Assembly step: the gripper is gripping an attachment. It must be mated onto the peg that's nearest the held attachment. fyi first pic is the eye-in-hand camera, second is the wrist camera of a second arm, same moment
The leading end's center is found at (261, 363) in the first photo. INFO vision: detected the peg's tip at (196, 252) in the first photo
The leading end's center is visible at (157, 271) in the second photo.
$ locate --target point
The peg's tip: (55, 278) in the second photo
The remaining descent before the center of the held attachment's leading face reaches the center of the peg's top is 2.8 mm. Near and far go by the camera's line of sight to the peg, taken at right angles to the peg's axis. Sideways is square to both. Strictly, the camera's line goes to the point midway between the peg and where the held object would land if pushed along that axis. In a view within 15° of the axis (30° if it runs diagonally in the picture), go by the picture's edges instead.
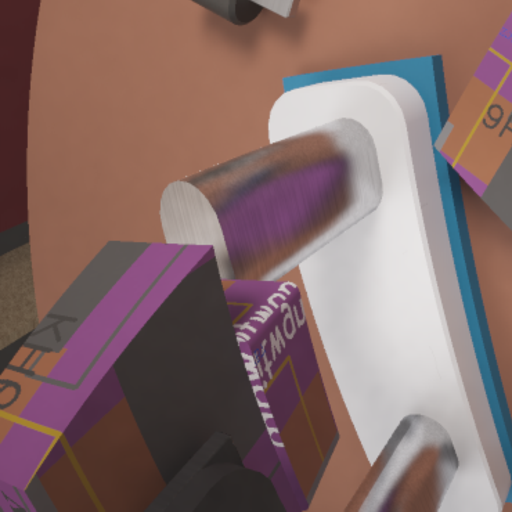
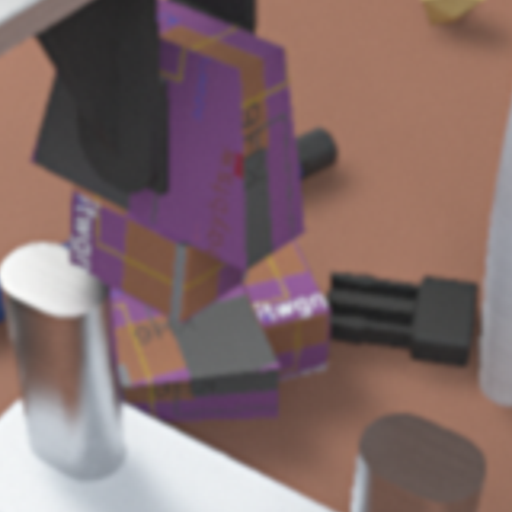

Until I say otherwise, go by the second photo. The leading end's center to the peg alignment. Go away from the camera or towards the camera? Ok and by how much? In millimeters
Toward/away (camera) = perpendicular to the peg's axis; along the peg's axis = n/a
Away, 3.5 mm
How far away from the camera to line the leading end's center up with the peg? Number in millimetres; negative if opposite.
3.5
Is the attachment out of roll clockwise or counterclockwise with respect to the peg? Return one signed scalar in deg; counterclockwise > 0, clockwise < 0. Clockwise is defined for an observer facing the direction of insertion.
-5
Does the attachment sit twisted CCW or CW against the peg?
It sits twisted 5° CW.
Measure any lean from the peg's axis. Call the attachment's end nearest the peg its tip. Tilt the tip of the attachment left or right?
Right
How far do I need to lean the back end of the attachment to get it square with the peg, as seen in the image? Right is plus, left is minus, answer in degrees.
-7°
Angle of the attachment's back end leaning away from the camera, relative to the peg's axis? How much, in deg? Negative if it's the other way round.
9
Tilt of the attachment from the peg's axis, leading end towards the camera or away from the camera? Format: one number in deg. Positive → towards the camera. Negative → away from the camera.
9
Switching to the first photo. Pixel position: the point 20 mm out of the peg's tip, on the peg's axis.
(107, 305)
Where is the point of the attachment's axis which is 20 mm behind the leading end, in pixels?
(203, 440)
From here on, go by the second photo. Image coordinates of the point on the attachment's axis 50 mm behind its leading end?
(177, 30)
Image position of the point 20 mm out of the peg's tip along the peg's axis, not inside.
(45, 200)
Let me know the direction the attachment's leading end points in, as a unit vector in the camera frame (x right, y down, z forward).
[-0.05, 0.87, 0.50]
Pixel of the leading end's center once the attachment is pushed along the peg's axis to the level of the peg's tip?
(158, 281)
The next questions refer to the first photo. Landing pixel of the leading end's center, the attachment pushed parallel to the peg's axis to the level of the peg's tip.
(271, 354)
